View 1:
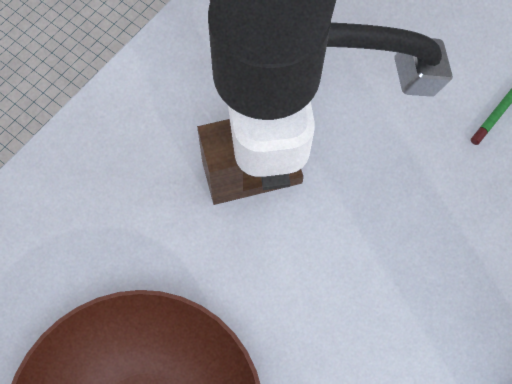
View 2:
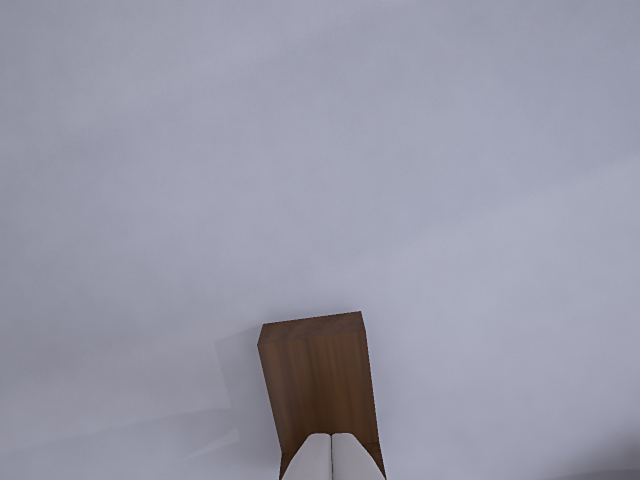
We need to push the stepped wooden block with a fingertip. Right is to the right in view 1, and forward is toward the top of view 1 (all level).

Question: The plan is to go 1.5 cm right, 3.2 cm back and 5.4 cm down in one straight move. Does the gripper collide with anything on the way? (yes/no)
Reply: yes
